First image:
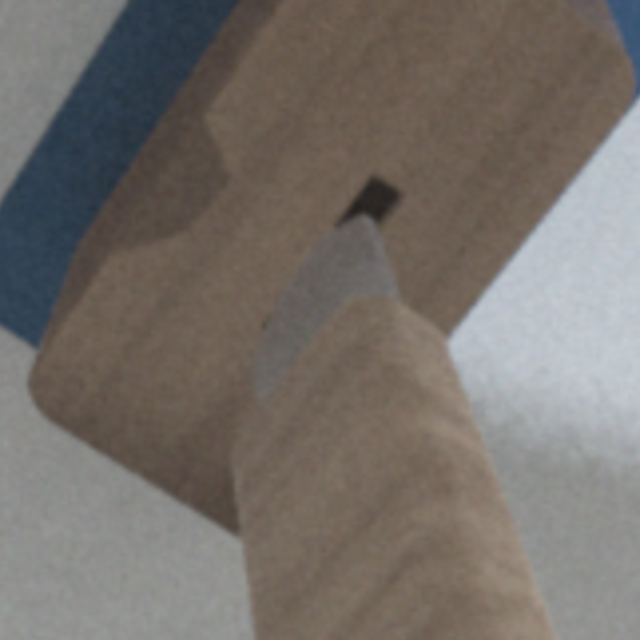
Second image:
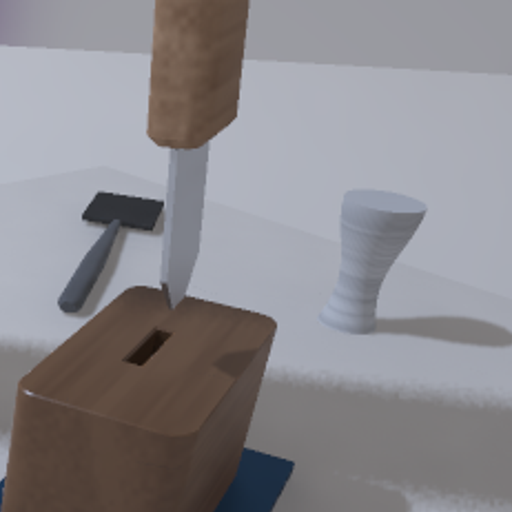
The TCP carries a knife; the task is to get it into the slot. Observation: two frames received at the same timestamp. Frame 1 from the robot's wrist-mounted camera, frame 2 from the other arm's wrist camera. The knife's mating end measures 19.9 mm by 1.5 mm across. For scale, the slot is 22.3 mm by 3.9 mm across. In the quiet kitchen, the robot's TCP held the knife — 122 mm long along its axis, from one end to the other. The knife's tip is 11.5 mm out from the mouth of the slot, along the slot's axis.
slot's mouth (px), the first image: (328, 263)
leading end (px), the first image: (304, 264)
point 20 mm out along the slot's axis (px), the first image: (324, 331)
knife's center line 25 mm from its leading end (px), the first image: (327, 360)
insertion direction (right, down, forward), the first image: [0.00, -0.54, 0.84]
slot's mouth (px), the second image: (149, 345)
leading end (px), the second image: (176, 303)
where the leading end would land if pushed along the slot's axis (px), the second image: (165, 353)
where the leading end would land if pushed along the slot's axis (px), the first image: (307, 227)

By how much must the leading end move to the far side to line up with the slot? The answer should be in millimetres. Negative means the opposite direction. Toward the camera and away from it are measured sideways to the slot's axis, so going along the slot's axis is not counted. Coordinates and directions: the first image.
4.0

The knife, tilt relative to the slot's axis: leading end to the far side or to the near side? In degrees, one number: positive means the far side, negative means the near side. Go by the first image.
-0.3

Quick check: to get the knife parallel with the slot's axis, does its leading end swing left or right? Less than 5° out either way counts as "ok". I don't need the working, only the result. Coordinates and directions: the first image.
right

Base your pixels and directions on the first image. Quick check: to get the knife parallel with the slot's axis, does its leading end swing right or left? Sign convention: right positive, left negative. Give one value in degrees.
7.1

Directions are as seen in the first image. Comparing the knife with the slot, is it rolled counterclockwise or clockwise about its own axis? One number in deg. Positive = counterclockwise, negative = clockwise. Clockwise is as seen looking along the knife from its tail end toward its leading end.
-1.5

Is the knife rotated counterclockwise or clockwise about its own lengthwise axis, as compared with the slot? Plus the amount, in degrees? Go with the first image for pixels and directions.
1.5° clockwise

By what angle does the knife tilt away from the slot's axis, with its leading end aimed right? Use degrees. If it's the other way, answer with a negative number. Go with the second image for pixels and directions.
6.9
